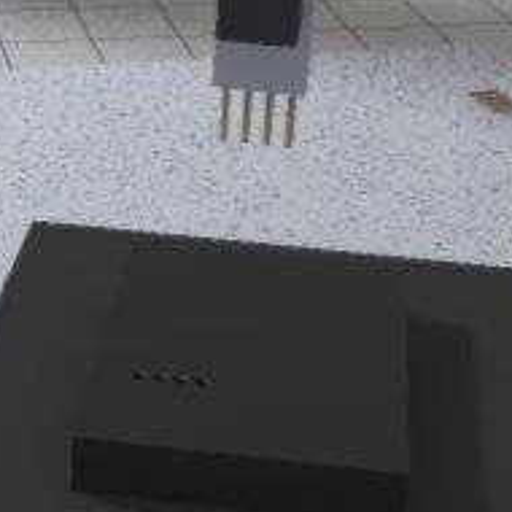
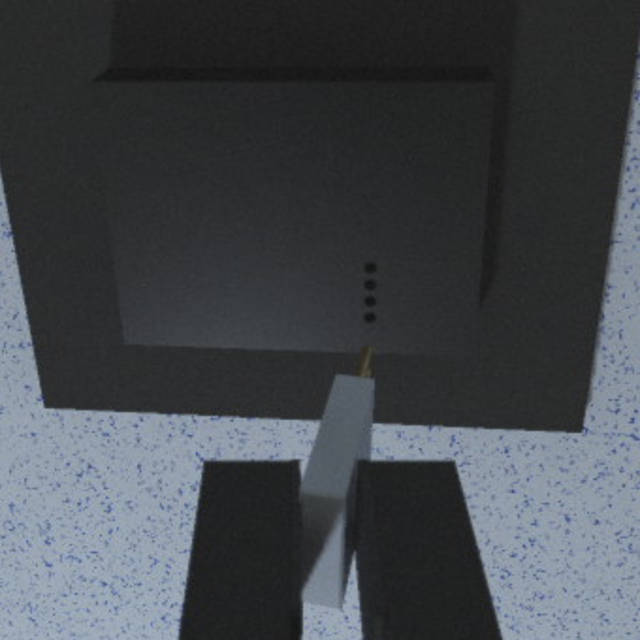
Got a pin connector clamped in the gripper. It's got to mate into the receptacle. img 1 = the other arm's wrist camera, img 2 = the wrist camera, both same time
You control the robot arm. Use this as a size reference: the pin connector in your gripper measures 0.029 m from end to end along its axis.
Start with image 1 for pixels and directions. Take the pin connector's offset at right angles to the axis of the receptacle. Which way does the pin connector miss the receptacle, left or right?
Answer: right

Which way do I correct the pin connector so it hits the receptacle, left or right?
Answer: left

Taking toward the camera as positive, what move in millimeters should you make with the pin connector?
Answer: -0.9 mm

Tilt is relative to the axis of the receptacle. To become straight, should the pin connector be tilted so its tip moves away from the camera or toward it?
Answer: It should be tilted so its tip moves away from the camera.

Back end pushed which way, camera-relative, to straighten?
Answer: Toward the camera.
